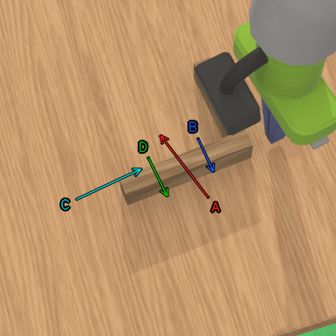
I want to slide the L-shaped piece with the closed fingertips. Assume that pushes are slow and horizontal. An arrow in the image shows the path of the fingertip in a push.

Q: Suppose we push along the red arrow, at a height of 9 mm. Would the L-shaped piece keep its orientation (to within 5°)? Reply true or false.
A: false

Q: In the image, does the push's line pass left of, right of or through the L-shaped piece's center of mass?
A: Left of it

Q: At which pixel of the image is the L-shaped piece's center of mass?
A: (199, 140)
